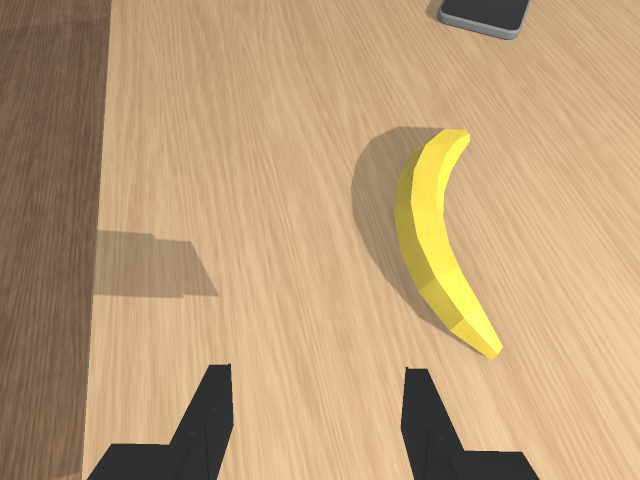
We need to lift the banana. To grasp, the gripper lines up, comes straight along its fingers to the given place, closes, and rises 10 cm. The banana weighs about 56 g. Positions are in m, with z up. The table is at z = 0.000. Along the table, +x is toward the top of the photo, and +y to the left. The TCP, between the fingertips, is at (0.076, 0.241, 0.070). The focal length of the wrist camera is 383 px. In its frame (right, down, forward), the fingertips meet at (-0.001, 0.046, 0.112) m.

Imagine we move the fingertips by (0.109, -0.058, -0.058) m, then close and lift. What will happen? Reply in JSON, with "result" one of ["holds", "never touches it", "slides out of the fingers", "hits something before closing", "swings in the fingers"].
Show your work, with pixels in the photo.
Open fingertips: (375, 204) and (463, 206)
Their height above the table: 0.012 m
Way in: clear.
The fingers overlap it by 0.026 m from their tips.
Width at the pads: 0.028 m
Once gripped, the pads press on it about 5° from head-on.
Weight: about 56 g
Center of mass: (433, 216)
The pads can hold that.
Answer: {"result": "holds"}

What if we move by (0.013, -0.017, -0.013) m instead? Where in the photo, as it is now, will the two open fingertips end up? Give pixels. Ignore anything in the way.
(294, 361) and (441, 364)

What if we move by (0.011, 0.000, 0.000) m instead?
(236, 355) and (398, 359)

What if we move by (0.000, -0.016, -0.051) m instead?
(295, 413) and (417, 416)

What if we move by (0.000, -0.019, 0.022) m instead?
(294, 381) and (499, 385)

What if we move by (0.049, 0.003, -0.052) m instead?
(257, 301) and (363, 303)

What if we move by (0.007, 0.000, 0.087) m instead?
(80, 200) and (560, 210)
